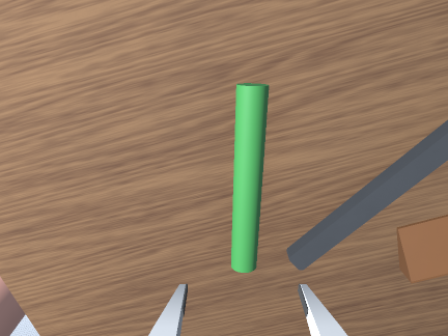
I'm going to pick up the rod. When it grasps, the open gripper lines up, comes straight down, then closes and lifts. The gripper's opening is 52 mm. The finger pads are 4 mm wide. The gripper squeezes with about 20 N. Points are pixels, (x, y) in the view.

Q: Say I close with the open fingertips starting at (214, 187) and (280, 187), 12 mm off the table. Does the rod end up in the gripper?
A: Yes
